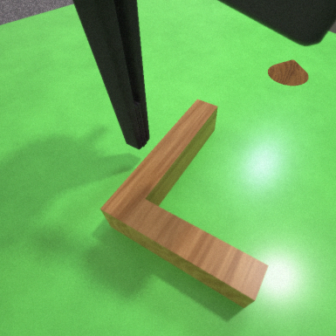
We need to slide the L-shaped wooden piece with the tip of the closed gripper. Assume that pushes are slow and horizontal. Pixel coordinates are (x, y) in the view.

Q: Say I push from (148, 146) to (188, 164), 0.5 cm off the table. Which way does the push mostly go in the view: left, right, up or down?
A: right

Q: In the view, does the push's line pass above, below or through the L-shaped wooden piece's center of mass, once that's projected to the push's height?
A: Above it

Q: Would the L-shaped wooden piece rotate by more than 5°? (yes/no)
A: yes
